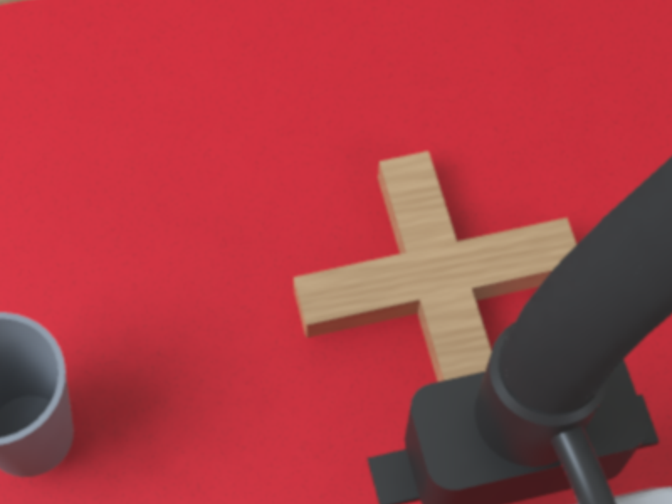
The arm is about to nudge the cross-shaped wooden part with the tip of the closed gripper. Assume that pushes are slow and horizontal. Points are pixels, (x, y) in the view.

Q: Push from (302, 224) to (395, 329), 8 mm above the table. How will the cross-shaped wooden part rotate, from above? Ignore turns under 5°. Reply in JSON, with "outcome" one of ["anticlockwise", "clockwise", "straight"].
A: {"outcome": "anticlockwise"}
